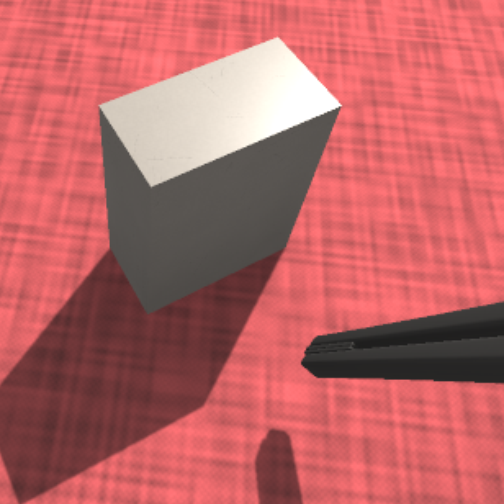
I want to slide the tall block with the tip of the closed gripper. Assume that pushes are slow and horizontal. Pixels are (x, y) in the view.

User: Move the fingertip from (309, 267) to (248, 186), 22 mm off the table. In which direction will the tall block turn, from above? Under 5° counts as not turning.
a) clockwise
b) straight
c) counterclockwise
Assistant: c
